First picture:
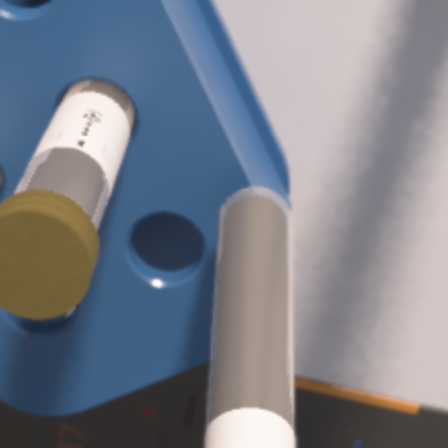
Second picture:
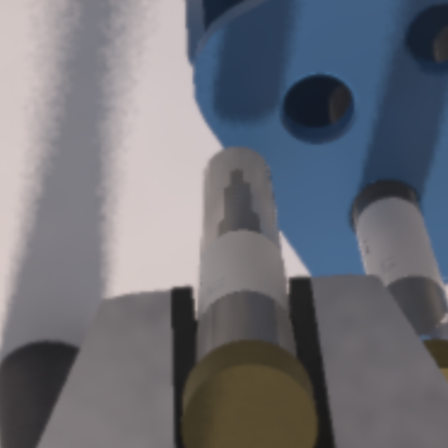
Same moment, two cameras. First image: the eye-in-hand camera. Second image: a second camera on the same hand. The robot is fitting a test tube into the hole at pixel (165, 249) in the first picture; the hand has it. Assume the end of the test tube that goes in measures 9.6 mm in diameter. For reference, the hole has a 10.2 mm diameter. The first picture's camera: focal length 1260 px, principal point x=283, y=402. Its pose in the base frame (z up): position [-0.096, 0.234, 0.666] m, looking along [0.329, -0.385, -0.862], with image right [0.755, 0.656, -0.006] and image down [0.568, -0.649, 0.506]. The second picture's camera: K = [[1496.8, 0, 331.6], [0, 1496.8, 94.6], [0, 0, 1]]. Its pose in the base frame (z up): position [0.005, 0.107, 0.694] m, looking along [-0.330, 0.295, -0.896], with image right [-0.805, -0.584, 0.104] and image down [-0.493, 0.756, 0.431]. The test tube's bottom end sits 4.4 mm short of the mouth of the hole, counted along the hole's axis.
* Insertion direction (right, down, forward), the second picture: [-0.10, -0.43, 0.90]
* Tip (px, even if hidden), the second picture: x=237, y=178
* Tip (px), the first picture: x=255, y=214
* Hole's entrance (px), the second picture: x=318, y=108
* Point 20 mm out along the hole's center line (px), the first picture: x=151, y=315
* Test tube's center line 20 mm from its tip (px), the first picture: x=253, y=314
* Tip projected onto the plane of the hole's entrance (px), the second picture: x=235, y=163
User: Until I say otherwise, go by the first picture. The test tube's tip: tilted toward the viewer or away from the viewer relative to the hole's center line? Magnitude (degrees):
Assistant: 13.8 deg toward
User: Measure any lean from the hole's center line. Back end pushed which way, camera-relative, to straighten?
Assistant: Toward the camera.
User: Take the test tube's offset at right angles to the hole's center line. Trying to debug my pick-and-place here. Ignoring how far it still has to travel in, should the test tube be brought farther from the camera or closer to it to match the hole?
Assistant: Farther
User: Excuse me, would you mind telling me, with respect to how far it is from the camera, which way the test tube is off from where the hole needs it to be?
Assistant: Too near the camera
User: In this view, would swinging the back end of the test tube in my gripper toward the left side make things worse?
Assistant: No
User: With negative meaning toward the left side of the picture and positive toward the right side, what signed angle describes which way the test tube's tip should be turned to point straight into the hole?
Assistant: +2.6°
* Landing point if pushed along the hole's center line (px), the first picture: x=256, y=202
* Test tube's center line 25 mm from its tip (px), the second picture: x=239, y=230
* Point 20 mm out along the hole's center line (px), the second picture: x=334, y=177
